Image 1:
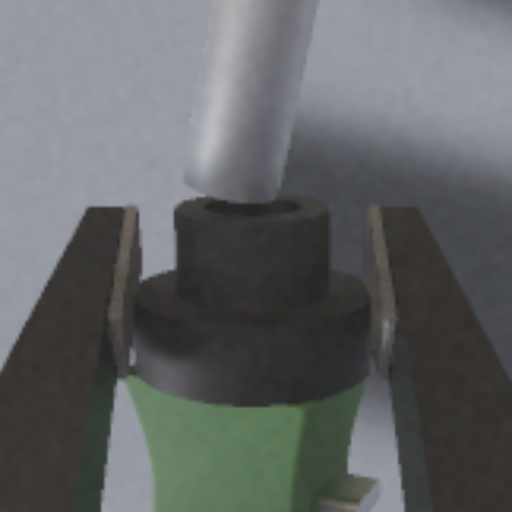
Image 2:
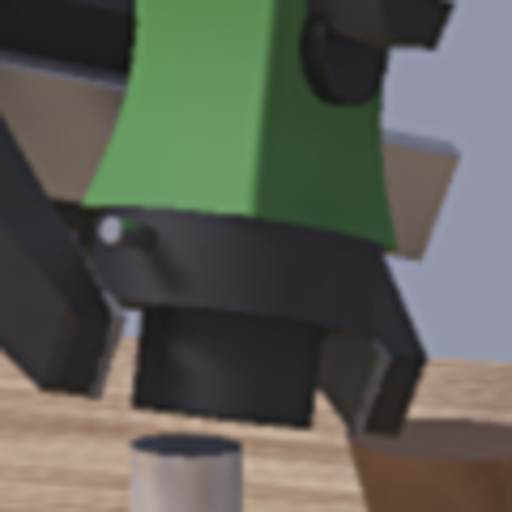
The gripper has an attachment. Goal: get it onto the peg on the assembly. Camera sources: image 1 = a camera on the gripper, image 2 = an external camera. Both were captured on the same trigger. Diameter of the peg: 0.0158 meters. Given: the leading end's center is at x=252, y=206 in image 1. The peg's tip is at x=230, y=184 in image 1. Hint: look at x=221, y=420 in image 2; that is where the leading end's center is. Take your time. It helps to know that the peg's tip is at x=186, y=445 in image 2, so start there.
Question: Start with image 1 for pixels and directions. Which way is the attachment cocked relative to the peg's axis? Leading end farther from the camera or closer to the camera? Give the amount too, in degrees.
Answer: Farther, 9 deg

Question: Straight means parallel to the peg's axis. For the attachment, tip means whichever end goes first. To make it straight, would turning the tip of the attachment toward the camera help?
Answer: Yes

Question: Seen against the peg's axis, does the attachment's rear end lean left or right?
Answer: Right

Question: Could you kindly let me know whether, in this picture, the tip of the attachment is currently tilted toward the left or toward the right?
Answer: The tip is tilted toward the left.

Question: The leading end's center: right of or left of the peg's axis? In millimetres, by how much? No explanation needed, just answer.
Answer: Right, 4.2 mm

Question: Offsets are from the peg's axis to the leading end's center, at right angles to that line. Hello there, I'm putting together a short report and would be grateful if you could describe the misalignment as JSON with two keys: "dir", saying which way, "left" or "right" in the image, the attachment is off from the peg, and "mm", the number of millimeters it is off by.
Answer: {"dir": "right", "mm": 4.2}

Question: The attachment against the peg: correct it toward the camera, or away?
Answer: toward the camera
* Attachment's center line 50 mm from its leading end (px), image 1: x=252, y=484
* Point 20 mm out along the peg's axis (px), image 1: x=209, y=296
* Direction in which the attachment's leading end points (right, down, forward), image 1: [0.00, -1.00, -0.09]
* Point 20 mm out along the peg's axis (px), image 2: x=187, y=303
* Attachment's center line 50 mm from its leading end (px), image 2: x=261, y=63
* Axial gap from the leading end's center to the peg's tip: 3.8 mm
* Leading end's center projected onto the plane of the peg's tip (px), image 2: x=221, y=446
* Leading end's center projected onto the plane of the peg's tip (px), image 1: x=256, y=184

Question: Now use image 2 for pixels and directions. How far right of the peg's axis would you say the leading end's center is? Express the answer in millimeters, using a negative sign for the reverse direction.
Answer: 4.8

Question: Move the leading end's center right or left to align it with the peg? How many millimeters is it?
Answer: Left, 4.8 mm
